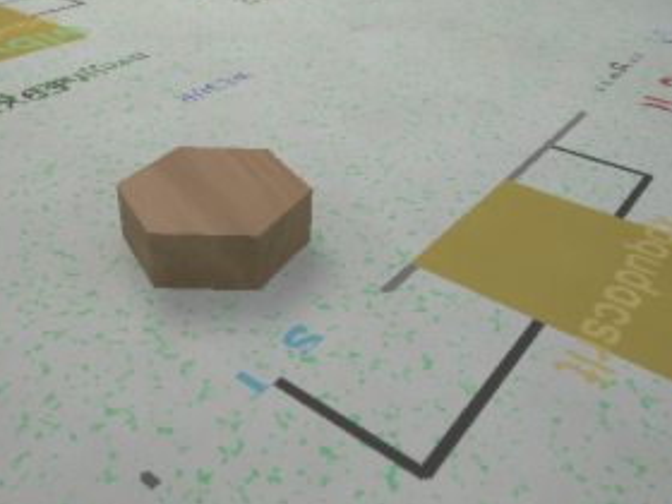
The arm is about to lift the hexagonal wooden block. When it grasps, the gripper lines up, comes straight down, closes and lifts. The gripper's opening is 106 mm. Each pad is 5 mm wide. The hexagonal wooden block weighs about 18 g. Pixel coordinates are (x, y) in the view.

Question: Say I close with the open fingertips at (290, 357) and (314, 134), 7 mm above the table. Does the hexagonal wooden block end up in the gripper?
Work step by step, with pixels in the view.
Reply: Way in: clear.
The fingers overlap it by 9 mm from their tips.
They meet a corner or a slope.
That's too steep for friction to hold.
Answer: No
